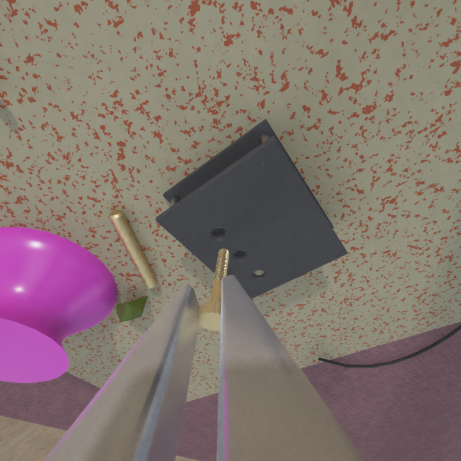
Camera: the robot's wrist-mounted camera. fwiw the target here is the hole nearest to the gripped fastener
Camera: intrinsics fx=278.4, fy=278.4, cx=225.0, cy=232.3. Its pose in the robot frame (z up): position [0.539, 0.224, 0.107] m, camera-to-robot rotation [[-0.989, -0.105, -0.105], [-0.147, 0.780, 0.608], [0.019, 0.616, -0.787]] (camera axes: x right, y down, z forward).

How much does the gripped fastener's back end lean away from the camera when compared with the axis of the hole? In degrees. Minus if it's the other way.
3
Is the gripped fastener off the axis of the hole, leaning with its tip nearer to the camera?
yes
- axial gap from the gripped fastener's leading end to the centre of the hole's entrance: 11 mm
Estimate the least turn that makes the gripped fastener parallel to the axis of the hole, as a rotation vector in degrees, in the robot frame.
[4, -7, 0]
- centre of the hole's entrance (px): [219, 234]
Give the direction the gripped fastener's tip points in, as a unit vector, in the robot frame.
[-0.12, -0.07, -0.99]
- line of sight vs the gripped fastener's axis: 45°
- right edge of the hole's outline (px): [225, 234]
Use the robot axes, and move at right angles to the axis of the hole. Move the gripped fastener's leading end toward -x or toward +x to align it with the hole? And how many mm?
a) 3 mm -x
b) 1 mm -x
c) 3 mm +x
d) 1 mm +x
c
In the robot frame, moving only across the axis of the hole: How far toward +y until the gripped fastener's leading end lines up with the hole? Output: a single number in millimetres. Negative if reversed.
-3
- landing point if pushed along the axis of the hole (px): [223, 239]
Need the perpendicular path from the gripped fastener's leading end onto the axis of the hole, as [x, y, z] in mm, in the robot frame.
[3.1, -3.3, 0.0]
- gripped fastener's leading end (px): [224, 252]
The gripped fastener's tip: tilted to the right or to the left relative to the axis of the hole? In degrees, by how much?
right, 7°
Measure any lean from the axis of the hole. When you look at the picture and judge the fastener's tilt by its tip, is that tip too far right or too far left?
The tip is too far right.
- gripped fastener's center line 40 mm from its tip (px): [213, 317]
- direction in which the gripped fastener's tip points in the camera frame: [0.11, -0.65, 0.75]
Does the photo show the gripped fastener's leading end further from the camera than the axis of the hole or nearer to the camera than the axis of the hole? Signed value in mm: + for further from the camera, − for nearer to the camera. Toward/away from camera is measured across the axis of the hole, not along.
4
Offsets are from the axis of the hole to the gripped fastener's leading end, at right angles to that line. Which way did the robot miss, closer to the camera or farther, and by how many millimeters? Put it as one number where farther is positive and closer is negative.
+4 mm
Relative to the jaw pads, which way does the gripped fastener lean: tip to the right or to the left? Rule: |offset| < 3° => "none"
right
